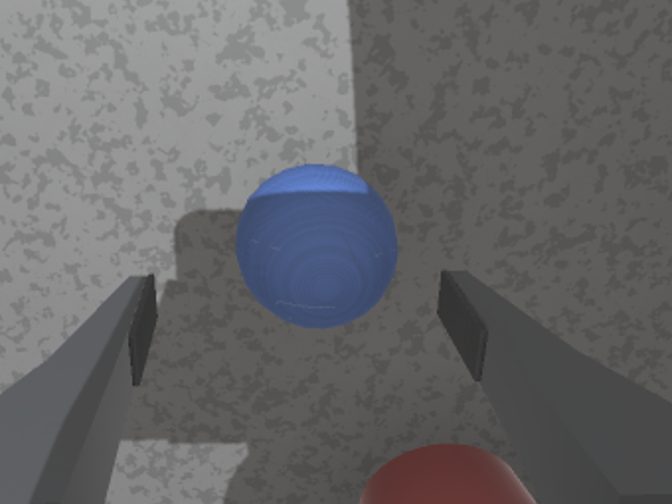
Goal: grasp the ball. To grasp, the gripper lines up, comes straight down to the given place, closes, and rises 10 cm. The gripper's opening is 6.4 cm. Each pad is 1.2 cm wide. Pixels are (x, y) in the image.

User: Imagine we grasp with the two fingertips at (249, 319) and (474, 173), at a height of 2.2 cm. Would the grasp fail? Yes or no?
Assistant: No
